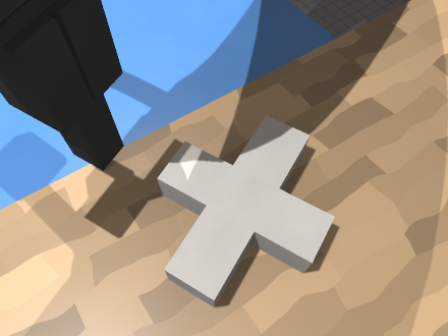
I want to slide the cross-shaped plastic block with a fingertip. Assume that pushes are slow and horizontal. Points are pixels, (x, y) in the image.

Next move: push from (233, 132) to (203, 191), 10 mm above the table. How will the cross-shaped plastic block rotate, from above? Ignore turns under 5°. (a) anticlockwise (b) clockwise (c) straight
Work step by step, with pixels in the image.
In the image, it goes mostly down.
The center of mass is at (241, 204).
The push's line passes left of the center of mass.
Pushing down, left of the center of mass, turns it counterclockwise.
Answer: a
